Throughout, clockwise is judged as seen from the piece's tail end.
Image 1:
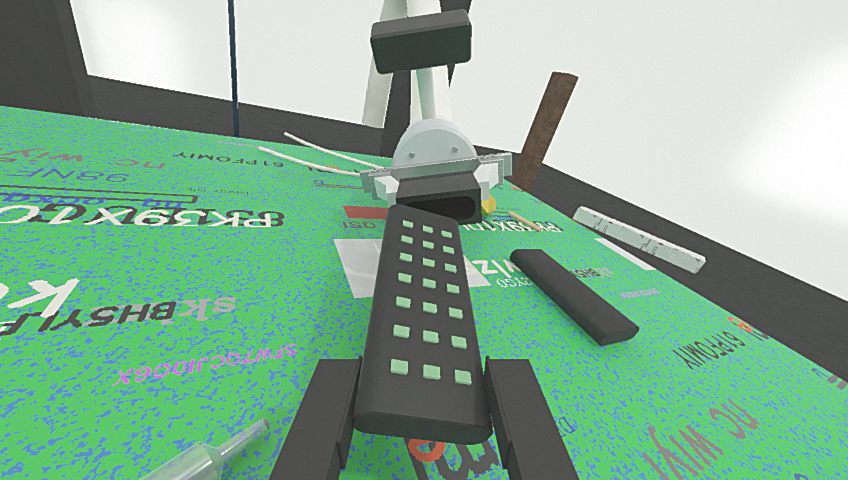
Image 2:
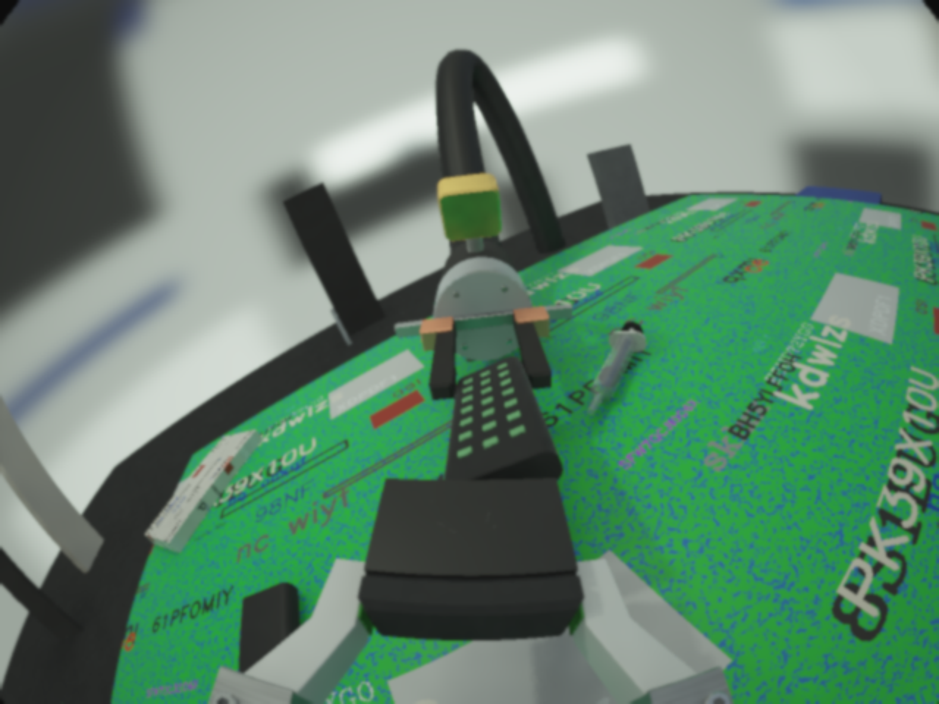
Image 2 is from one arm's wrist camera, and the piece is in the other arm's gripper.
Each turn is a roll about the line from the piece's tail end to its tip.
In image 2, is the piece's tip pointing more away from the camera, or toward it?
toward
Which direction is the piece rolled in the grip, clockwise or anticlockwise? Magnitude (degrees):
18 degrees clockwise
